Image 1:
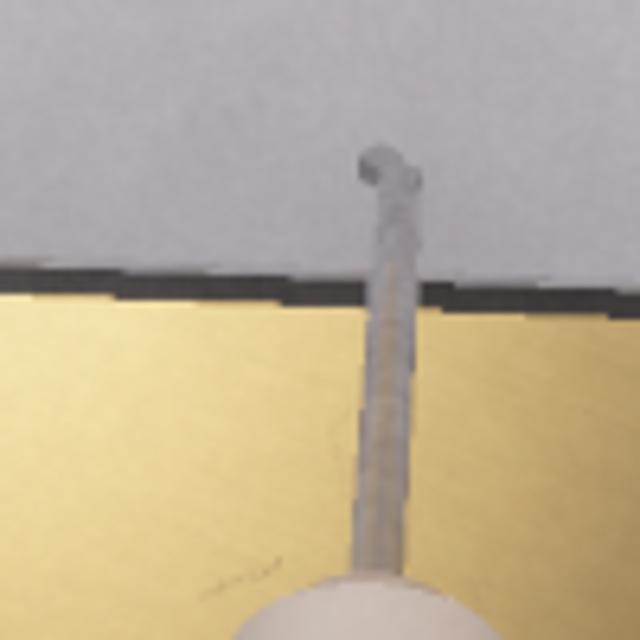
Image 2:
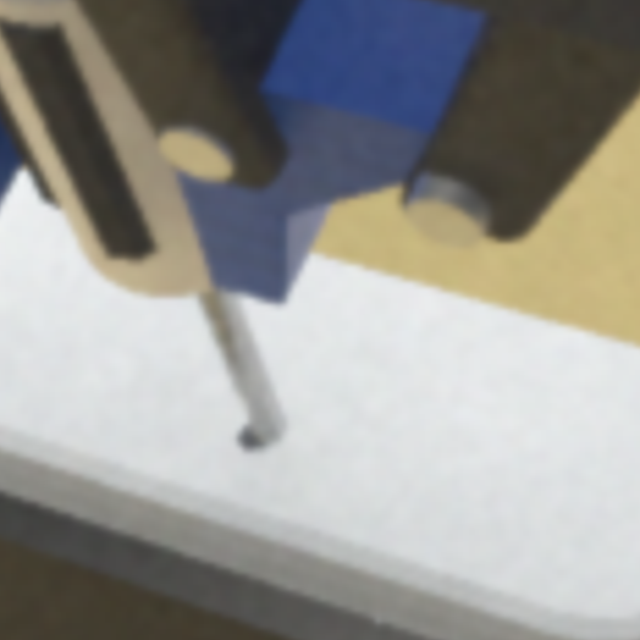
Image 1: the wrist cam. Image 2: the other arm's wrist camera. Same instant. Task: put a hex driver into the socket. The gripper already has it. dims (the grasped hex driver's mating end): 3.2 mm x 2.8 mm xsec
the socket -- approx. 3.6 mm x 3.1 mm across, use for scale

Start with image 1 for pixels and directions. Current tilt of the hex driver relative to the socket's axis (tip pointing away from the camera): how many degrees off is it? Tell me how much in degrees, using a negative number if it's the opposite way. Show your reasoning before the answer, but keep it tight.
If it were straight, the hex driver would be seen about 21° from end-on
It's seen about 43° from end-on
Its tail end leans 43 - 21 = 22° further from the camera, so its tip points nearer to the camera
Final answer: -22

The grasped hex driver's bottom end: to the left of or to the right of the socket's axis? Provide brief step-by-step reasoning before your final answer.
Tip at [400, 175], socket at [380, 166]
Gap along the axis ≈ 1.5 mm
Pushed straight in, it lands at [401, 167]
Its miss has a component of 21.4 px to the right
Scale that way ≈ 14.62 px/mm
Offset = 21.4 / 14.62 = 1.5 mm
Final answer: right

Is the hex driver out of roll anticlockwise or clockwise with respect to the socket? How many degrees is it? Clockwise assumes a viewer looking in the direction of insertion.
Unclear from this view: probably between 30 degrees clockwise and 5 degrees anticlockwise. I'd look again from closer, or from another side.
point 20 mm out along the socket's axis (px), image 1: [364, 285]
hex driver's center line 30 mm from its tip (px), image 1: [379, 525]
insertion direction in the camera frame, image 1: [0.02, -0.37, 0.93]
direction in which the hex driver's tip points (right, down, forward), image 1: [0.03, -0.68, 0.73]
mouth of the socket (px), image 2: [255, 437]
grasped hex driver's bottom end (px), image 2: [270, 430]
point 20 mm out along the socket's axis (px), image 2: [250, 265]
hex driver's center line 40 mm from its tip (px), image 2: [178, 200]
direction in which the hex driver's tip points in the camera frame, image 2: [0.23, 0.39, 0.89]
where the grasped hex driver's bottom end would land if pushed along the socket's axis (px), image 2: [270, 442]
